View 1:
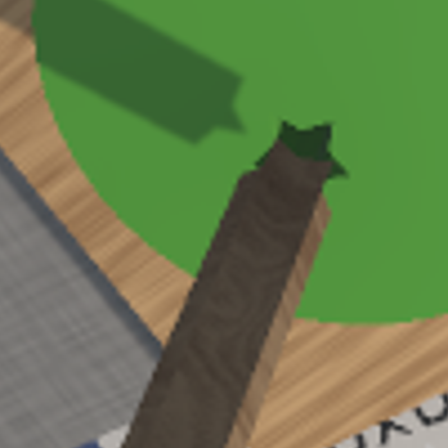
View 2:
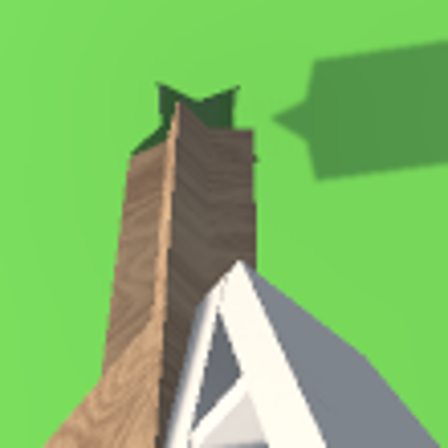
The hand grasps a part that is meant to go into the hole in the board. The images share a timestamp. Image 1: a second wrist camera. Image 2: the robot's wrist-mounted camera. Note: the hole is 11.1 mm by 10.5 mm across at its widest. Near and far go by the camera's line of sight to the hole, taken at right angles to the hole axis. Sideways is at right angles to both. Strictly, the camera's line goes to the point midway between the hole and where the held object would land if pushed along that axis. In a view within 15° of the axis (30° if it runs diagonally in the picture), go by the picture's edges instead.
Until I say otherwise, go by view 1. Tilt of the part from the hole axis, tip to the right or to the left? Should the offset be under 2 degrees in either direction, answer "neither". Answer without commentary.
neither

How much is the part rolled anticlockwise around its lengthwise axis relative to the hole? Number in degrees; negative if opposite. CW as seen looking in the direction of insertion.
-19

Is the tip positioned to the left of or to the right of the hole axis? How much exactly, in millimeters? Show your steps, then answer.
Tip at [291, 181], hole at [301, 156]
Gap along the axis ≈ 6.3 mm
Pushed straight in, it lands at [300, 155]
Its miss has a component of 1.0 px to the left
Scale that way ≈ 9.22 px/mm
Offset = 1.0 / 9.22 = 0.1 mm
Answer: 0.1 mm left

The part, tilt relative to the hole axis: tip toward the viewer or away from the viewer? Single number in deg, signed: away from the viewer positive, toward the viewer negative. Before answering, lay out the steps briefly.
If it were straight, the part would be seen about 29° from end-on
It's seen about 32° from end-on
Its back end leans 32 - 29 = 3° away from the viewer, so its tip points toward the viewer
Answer: -3

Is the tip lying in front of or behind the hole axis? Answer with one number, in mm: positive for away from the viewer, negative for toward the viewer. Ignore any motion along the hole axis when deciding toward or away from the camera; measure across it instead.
-0.1
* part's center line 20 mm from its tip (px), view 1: [252, 278]
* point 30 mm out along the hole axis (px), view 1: [253, 292]
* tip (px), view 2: [196, 163]
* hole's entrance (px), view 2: [196, 137]
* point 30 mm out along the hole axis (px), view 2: [187, 269]
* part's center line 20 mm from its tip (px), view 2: [192, 239]
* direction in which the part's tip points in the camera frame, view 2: [0.00, -0.41, 0.91]
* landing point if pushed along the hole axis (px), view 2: [198, 138]
